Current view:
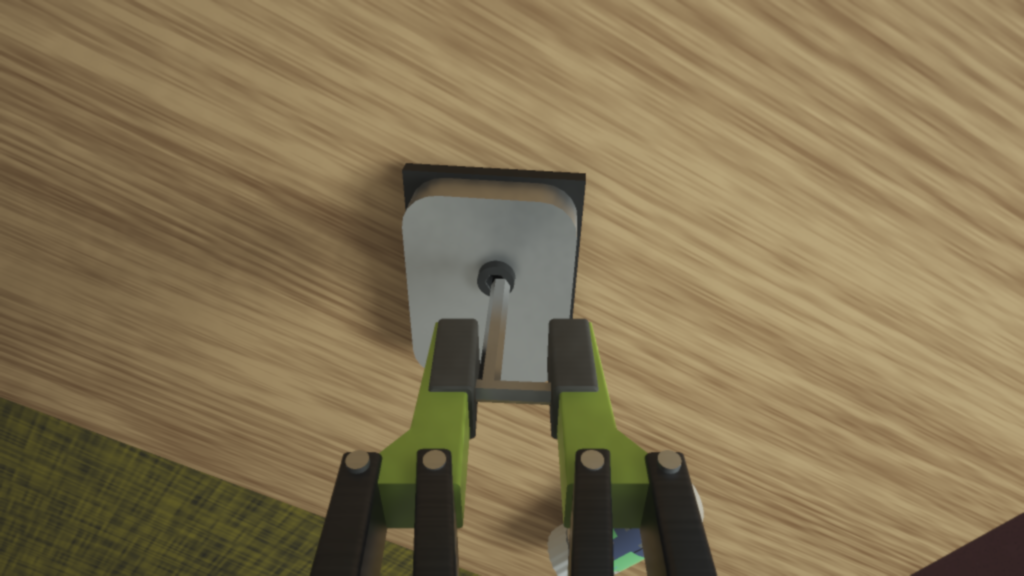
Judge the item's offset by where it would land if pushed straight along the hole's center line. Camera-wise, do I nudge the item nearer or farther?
farther
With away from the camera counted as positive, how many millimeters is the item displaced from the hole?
-4.7 mm
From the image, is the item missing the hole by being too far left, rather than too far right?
No
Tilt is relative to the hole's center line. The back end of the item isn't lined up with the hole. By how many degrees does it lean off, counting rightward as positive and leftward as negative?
+2°
